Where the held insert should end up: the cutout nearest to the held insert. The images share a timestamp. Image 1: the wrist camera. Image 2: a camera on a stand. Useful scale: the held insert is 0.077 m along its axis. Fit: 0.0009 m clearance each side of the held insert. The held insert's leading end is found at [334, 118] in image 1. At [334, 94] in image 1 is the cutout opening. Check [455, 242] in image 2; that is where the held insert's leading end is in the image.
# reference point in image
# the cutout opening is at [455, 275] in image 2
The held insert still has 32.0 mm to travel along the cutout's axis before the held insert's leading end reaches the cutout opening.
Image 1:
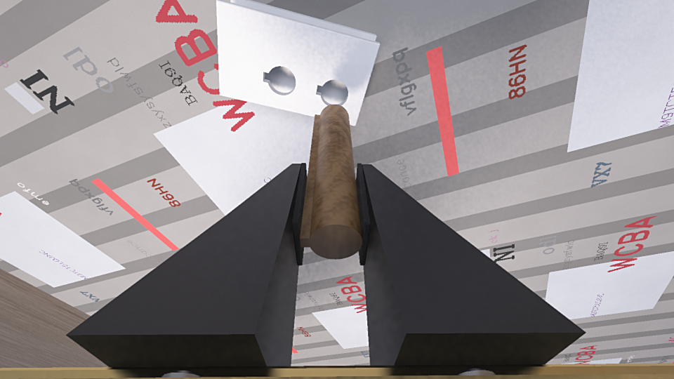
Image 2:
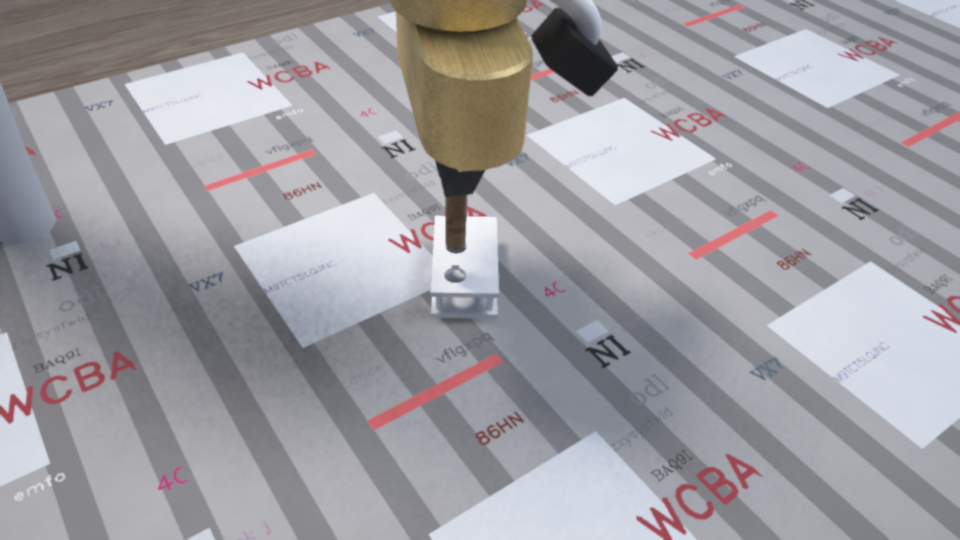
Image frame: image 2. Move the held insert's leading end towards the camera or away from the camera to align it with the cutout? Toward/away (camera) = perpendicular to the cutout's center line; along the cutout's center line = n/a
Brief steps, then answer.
Image 2: leading end at [455, 242], cutout at [455, 275]
Image 1: leading end at [334, 118], cutout at [334, 94]
Let g be the gap along the axis, d the offset away from image 2's camera, and s the offset to the right in image 2
s ≈ 0.0 mm
In image 2 it looks 22.1 mm out along the axis: 0.72 g + 0.7 d = 22.1
In image 1 it looks 1.2 mm across the axis (right is positive): -0.99 d + 0.11 s = 1.2
Solving: g = 31.9 mm, d = -1.2 mm
Answer: Away
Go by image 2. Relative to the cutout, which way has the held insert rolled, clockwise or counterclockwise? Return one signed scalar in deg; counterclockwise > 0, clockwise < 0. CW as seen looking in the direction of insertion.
12
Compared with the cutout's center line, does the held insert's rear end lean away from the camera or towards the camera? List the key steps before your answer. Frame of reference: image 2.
Leading end at [455, 242]
30 mm back along its center line: [456, 209]
If it were straight, that would be at [455, 208]
The difference has a component of 1.1 px towards the camera
At about 0.98 px/mm, that's 1.1 / 0.98 = 1.1 mm
Its rear end leans asin(1.1 / 30) = 2° that way, so its leading end points away from the camera
Answer: Towards
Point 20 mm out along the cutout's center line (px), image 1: [332, 107]
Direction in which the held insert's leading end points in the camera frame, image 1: [-0.01, -0.63, 0.78]
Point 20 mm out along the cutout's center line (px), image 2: [455, 254]
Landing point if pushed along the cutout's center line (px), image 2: [455, 276]
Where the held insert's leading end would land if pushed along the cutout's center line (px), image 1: [336, 94]
